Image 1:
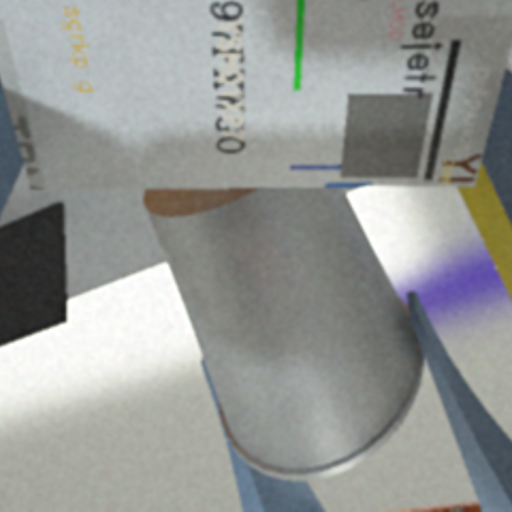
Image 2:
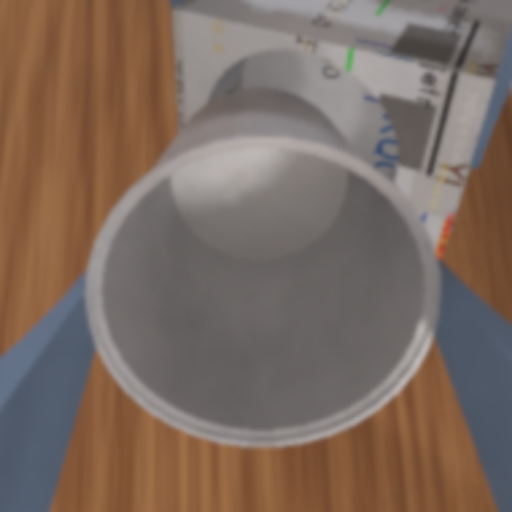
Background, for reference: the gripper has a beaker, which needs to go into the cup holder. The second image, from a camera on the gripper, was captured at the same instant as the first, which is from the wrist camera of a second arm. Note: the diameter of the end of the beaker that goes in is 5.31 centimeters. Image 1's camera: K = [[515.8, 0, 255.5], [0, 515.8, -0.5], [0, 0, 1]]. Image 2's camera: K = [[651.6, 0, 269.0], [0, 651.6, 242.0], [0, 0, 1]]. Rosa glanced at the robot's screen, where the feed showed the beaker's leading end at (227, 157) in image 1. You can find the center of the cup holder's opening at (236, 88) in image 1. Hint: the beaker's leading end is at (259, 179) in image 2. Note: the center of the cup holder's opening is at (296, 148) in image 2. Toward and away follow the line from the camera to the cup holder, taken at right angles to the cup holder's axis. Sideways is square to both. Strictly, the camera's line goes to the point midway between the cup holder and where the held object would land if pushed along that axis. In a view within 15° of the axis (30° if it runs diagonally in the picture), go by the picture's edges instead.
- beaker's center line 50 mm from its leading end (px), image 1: (290, 299)
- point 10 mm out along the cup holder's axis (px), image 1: (236, 116)
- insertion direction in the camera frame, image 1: [0.00, -0.89, -0.45]
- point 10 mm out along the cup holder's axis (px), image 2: (285, 164)
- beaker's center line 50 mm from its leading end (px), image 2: (262, 253)
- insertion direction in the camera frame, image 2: [0.38, -0.60, 0.70]
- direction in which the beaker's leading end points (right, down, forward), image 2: [-0.03, -0.42, 0.91]
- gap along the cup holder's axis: 23 mm
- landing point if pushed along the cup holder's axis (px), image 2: (288, 140)
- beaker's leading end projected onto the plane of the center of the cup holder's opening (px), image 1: (225, 92)
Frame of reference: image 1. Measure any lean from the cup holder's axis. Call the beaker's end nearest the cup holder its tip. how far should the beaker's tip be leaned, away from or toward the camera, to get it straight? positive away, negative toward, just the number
-20°
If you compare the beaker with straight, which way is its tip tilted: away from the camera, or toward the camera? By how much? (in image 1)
Away from the camera, 20 degrees
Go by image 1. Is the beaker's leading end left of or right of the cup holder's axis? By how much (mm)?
left, 3 mm
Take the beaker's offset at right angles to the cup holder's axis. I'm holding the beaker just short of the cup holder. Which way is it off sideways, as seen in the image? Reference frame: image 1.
Left.
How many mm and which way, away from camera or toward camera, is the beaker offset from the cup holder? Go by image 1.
2 mm toward the camera.
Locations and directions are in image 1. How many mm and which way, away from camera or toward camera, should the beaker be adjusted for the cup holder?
2 mm away from the camera.
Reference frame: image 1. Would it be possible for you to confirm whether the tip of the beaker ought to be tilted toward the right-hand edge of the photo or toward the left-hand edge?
It ought to be tilted toward the right-hand edge.
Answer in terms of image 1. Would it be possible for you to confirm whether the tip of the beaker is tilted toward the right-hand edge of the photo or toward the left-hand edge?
It is tilted toward the left-hand edge.
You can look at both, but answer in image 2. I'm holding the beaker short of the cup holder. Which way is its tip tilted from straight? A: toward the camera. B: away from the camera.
B
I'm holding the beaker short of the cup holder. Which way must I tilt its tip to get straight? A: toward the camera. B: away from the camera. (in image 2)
A
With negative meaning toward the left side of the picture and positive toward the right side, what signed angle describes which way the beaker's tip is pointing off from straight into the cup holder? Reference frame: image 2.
-12°
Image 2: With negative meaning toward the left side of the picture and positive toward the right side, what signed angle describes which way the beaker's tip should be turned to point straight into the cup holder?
+12°
